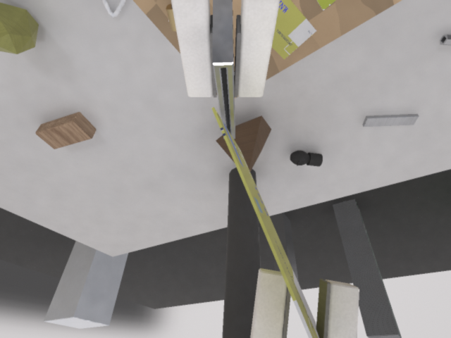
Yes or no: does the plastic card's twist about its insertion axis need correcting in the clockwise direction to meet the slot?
Yes
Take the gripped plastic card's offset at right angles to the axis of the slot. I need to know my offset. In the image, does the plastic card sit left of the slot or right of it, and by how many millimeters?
Right of it, 0.7 mm
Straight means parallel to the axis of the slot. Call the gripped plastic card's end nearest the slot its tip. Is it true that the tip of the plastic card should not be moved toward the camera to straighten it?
No
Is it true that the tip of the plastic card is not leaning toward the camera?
Yes
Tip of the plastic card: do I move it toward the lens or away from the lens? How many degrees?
Toward the lens, 2.2°
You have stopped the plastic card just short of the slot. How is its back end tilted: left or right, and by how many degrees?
Right, 20.9°
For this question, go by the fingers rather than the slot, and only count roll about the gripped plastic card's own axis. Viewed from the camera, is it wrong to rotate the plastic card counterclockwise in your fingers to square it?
Yes
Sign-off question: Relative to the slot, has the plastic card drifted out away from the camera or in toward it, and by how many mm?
Out away from the camera, 13.6 mm
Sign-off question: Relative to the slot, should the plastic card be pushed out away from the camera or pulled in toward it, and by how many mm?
In toward the camera, 13.6 mm
